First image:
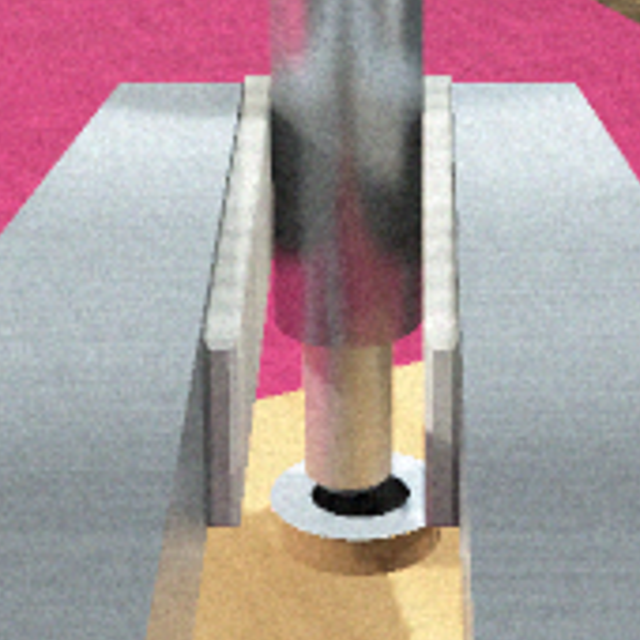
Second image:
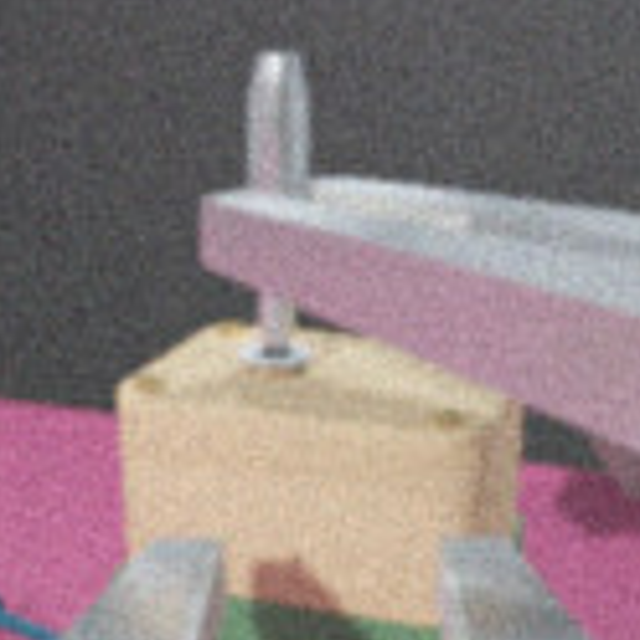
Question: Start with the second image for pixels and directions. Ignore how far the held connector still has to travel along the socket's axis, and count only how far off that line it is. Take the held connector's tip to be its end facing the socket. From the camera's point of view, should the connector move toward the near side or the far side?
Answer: Toward the far side.

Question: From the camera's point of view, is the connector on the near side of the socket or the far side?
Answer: The near side.
